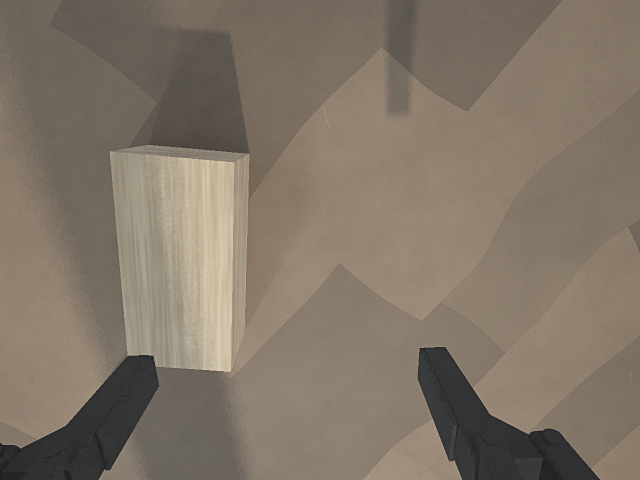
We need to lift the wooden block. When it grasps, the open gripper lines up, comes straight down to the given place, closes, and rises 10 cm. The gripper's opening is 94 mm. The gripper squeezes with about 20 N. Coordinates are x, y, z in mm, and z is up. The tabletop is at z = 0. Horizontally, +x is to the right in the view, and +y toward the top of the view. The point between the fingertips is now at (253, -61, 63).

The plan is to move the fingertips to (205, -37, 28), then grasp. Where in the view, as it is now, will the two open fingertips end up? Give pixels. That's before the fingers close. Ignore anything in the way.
(69, 269) and (289, 263)

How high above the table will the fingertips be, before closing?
28 mm

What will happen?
It's held firmly, and lifts cleanly.
